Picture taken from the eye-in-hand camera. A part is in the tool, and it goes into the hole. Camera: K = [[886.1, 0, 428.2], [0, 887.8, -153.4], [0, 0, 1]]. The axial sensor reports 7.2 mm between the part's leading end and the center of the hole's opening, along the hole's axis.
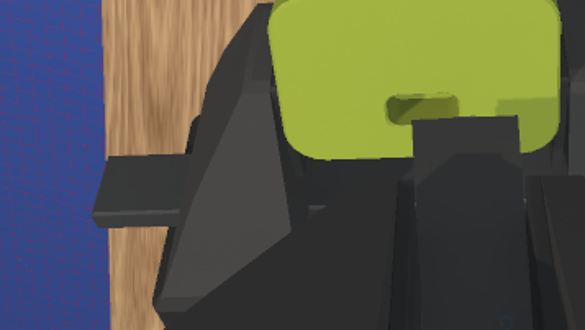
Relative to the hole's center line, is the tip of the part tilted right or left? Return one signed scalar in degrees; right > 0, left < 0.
-1
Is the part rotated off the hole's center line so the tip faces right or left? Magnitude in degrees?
1° left
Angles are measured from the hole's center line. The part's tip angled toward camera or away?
away
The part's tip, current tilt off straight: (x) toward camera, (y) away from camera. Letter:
y
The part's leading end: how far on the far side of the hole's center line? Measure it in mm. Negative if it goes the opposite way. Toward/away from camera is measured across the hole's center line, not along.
-4.4
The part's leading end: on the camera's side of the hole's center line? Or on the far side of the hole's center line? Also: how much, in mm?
4.4 mm to the camera's side
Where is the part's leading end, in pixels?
[464, 122]
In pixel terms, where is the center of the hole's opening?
[422, 111]
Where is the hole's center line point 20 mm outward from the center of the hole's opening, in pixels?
[420, 215]
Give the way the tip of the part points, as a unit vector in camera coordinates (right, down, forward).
[0.00, -0.34, 0.94]
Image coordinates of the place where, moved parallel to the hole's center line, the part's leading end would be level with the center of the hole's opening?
[463, 88]
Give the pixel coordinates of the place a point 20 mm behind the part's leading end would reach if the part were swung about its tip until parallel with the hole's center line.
[468, 236]
